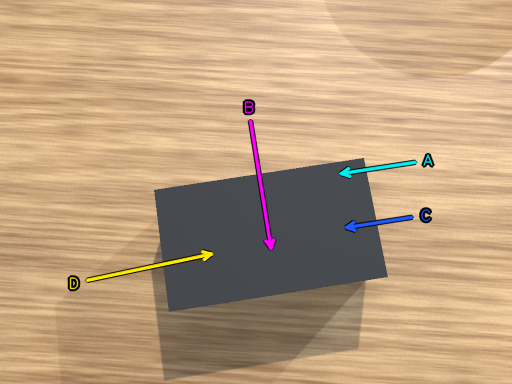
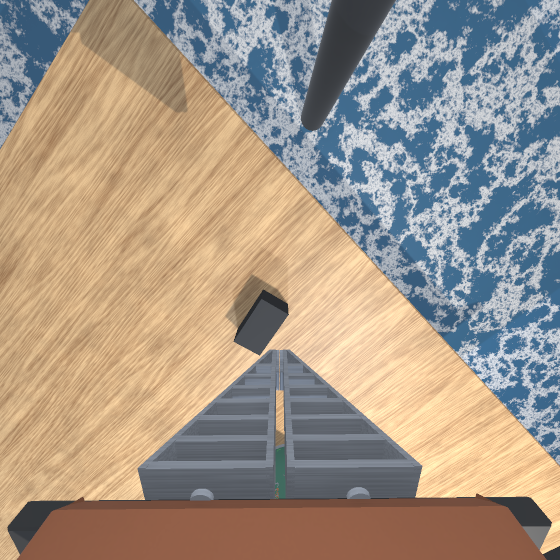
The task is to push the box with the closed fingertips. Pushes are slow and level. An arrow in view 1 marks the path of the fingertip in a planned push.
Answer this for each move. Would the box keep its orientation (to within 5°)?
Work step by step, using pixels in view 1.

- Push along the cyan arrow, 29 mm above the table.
Center of mass: (267, 238)
Path: (415, 162) to (341, 173)
Looking along the push, its line passes 16 mm right of the center of mass.
Pushing on the right turns it counterclockwise.
Answer: No.
